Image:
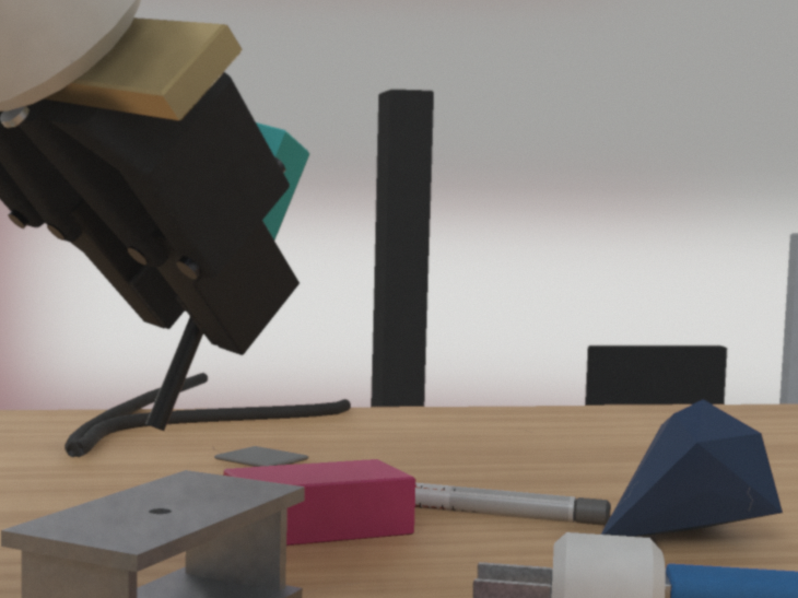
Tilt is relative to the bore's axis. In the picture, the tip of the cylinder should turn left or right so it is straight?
right
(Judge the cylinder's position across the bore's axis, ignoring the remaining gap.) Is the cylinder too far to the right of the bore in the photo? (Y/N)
N
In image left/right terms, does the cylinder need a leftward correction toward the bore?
No
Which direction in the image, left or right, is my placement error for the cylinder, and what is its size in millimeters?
Left, 1.3 mm
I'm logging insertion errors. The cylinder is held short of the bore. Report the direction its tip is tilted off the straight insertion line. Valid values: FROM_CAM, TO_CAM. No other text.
TO_CAM
